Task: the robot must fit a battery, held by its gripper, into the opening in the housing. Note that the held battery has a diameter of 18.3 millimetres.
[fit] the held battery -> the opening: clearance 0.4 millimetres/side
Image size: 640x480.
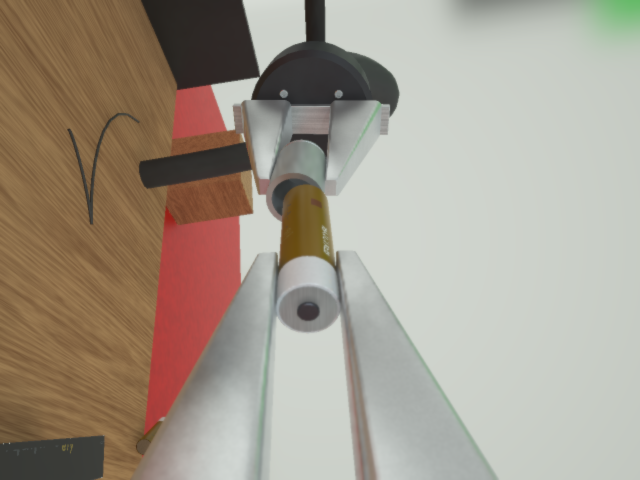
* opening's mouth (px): [294, 200]
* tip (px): [305, 204]
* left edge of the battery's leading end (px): [283, 201]
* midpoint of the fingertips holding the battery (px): [307, 260]
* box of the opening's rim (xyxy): [271, 178, 317, 220]
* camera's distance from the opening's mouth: 18.7 cm
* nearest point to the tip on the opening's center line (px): [294, 204]
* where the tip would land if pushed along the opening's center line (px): [306, 200]
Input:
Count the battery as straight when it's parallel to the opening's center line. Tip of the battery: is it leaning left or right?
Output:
Left.
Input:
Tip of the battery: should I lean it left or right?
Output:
Right.
